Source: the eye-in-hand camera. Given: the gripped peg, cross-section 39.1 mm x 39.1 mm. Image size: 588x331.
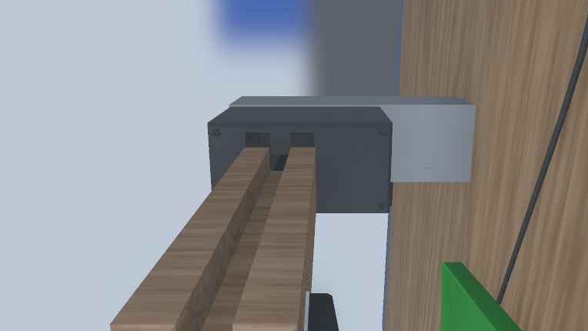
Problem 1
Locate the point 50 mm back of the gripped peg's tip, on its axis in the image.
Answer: (269, 217)
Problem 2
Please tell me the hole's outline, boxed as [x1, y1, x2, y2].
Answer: [245, 132, 314, 197]
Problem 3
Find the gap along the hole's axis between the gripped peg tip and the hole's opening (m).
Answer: 0.0094 m
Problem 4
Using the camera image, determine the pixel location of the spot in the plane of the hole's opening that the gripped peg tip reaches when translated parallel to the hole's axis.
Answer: (282, 175)
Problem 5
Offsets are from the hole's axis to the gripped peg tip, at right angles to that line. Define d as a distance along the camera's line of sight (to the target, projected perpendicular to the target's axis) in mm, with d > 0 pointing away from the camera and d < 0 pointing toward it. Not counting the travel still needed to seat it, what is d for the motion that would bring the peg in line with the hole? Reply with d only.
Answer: -5.2
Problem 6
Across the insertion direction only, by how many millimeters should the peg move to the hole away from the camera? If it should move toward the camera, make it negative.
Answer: -5.2 mm
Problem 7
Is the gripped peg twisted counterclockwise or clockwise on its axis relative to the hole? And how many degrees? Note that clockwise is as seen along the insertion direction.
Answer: 0 deg
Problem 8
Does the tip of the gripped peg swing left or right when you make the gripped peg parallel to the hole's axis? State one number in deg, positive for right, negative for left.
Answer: 0
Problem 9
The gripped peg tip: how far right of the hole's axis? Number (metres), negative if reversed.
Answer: +0.0031
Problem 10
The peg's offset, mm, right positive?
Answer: 3.1 mm
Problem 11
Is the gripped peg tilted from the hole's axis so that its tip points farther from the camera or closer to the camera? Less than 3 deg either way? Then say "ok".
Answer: ok
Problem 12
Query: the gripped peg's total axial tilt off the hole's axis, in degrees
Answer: 0 deg
